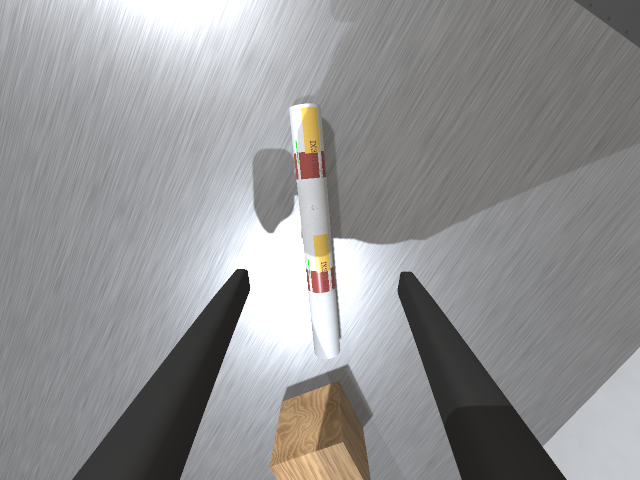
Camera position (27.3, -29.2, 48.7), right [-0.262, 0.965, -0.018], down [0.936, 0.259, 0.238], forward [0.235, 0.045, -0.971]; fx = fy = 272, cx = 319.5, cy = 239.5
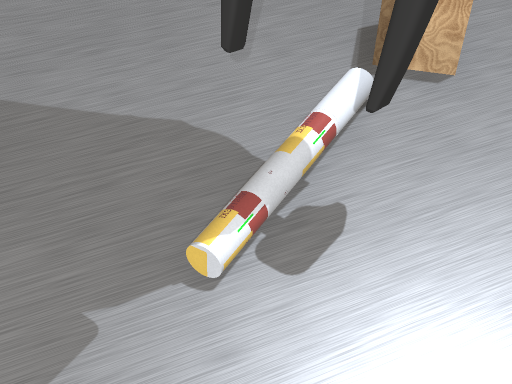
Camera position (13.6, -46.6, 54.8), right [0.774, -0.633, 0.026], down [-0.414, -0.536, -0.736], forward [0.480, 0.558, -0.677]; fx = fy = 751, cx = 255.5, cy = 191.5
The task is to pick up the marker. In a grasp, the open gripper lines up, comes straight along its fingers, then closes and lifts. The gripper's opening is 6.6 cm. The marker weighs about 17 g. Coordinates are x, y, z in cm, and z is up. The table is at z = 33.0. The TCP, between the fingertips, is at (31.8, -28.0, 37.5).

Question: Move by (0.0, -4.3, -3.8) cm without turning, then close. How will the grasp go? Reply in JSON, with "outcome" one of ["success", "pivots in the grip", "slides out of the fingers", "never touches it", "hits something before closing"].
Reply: {"outcome": "hits something before closing"}
